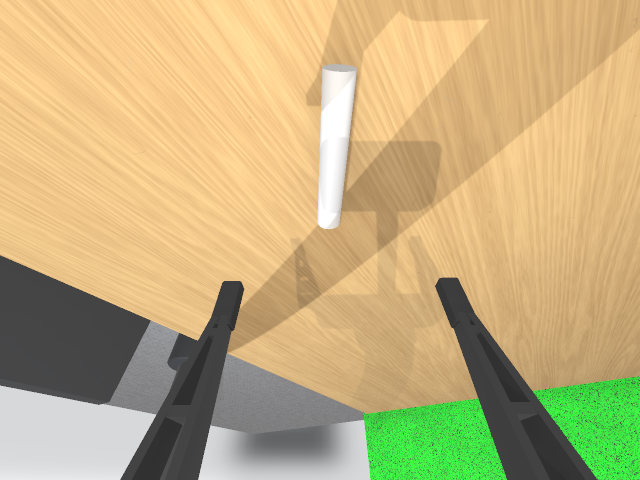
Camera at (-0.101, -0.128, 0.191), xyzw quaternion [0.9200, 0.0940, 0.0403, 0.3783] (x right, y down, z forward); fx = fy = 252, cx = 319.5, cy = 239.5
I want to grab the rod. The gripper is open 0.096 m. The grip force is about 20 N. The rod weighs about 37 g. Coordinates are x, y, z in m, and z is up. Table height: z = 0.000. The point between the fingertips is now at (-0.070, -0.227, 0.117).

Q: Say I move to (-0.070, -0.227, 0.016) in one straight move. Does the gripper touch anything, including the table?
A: No.

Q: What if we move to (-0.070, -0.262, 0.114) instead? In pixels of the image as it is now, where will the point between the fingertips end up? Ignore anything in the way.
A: (324, 312)

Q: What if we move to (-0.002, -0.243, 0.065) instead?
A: (419, 247)

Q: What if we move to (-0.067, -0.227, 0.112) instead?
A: (344, 275)

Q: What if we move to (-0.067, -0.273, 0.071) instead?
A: (324, 268)
